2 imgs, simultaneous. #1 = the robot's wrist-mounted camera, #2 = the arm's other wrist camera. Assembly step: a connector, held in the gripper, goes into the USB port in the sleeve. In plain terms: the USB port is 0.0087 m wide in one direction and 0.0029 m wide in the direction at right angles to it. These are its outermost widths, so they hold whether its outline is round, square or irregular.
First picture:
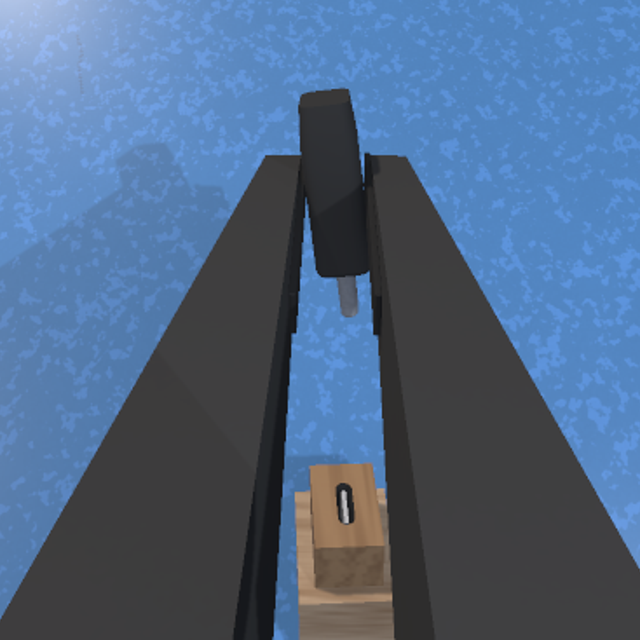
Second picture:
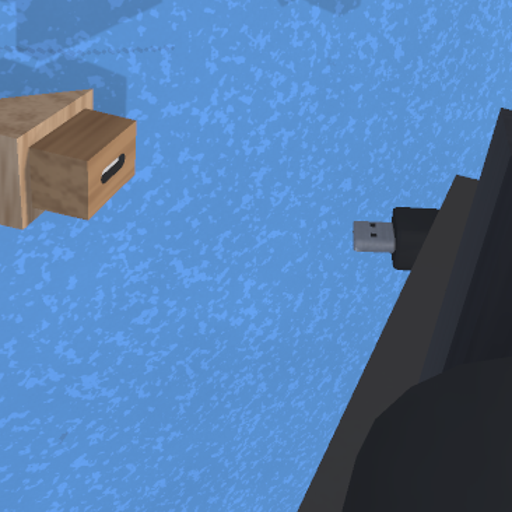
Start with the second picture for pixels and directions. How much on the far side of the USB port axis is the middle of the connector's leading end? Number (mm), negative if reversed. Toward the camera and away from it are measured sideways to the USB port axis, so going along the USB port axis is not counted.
-2.7
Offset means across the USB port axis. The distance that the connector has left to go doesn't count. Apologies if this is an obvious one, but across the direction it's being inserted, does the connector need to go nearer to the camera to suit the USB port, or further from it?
further
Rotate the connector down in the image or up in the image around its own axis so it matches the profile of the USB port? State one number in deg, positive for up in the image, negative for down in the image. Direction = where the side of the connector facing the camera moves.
-4.5
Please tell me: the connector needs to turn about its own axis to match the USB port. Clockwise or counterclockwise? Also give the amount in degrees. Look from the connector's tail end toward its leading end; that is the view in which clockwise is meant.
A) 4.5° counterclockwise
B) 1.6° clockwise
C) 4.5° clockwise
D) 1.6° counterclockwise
A
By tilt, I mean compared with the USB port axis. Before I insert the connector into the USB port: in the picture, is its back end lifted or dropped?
Lifted
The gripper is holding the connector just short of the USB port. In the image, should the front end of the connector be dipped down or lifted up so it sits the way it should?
up
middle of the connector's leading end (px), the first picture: (349, 304)
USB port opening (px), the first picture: (345, 503)
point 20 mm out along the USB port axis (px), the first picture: (346, 413)
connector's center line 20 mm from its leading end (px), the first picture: (334, 176)
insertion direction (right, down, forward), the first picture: [0.02, 0.92, 0.39]
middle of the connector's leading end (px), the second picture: (353, 235)
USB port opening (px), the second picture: (113, 168)
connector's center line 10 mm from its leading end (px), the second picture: (410, 238)
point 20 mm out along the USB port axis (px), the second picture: (225, 194)
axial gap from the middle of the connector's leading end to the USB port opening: 43.7 mm
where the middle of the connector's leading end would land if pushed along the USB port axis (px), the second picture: (104, 176)
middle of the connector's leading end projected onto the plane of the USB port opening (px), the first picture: (347, 518)
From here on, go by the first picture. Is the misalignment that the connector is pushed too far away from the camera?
No
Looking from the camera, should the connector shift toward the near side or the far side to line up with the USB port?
Far side
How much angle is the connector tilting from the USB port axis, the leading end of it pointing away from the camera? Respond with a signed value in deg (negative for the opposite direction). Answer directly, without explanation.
-9.3
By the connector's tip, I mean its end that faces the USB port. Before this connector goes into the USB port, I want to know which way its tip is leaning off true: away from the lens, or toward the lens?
Toward the lens
